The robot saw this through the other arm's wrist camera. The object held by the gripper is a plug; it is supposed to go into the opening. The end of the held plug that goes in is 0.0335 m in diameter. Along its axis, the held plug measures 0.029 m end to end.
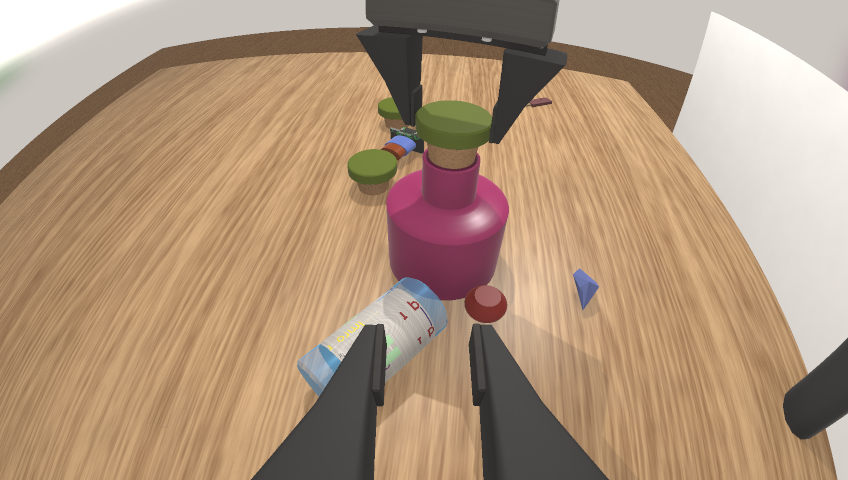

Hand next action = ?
It's lined up and straight, so push it straight in.
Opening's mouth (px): (451, 156)
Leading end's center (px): (451, 155)
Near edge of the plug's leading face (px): (450, 168)
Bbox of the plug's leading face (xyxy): [428, 144, 474, 168]
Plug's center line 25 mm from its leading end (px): (454, 121)
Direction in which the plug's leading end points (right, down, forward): [-0.02, 0.72, 0.70]
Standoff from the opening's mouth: 0.5 mm
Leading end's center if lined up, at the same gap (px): (451, 155)
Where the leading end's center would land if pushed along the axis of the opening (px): (451, 156)
